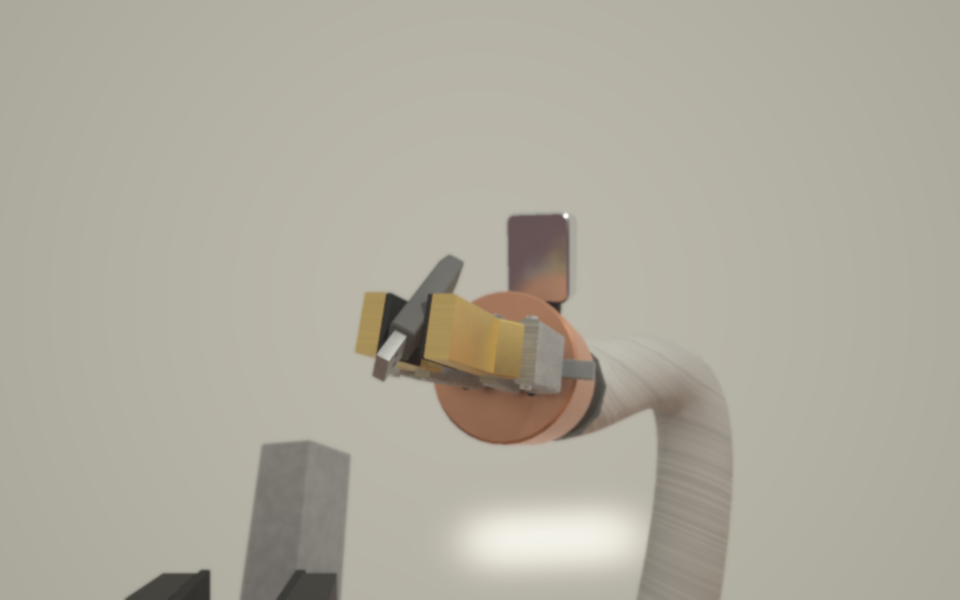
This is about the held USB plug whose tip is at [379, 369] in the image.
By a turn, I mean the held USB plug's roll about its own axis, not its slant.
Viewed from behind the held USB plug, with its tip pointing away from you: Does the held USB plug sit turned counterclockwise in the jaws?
yes
